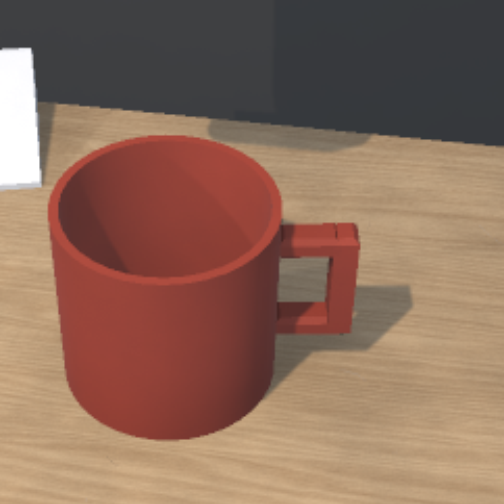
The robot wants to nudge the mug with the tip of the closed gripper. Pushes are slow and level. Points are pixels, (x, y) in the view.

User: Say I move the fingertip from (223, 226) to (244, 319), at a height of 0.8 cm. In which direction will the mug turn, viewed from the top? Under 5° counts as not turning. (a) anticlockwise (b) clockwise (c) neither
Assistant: b
